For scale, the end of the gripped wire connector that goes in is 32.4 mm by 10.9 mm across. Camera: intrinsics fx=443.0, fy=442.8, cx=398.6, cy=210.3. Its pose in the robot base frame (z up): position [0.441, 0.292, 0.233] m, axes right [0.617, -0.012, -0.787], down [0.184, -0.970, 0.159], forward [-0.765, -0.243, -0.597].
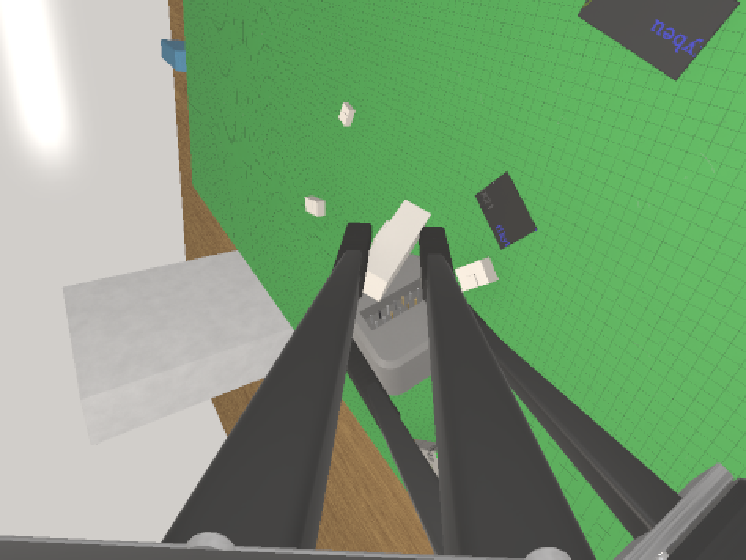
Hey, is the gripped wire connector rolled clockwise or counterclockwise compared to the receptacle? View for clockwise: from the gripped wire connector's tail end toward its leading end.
Counterclockwise

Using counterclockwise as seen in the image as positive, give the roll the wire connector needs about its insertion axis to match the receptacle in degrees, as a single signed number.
-29

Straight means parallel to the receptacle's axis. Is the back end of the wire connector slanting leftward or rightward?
It slants rightward.

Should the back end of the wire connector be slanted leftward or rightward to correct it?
It should be slanted leftward.

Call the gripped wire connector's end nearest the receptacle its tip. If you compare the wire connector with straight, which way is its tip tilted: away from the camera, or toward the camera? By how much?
Away from the camera, 13 degrees

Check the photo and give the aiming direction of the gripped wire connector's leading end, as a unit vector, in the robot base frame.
[-0.64, -0.73, -0.25]

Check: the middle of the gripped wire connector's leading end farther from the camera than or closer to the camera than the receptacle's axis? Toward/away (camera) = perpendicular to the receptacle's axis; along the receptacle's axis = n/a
Closer

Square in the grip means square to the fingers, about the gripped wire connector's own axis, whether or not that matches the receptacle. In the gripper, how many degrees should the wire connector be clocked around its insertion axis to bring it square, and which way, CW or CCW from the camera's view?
27° CCW

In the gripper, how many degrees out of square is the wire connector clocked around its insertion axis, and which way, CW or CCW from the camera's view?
27° CW

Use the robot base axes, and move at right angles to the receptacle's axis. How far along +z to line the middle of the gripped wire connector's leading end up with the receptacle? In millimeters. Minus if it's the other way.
-2

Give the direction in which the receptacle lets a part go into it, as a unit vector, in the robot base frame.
[-0.37, -0.86, -0.36]

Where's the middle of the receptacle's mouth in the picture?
(397, 303)

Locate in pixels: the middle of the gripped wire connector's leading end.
(387, 262)

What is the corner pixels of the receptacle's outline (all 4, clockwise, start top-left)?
(359, 312), (420, 277), (434, 294), (372, 330)

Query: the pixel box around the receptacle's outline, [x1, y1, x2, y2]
[359, 277, 434, 330]

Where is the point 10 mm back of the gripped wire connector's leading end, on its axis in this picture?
(392, 250)

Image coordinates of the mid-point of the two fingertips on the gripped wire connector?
(395, 233)

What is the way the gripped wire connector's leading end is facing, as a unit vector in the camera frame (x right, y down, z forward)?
[-0.19, 0.55, 0.81]

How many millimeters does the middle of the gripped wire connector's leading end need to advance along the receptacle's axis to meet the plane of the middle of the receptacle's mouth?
31 mm

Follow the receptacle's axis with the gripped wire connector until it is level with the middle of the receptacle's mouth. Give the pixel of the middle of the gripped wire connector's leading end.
(393, 306)

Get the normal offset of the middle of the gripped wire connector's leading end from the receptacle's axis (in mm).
2
